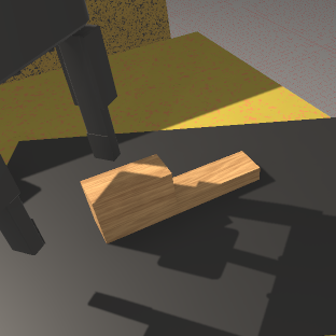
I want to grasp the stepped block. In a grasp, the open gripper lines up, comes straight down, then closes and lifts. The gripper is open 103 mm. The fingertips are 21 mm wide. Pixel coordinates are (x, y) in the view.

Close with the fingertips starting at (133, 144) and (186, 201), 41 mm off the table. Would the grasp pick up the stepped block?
Yes
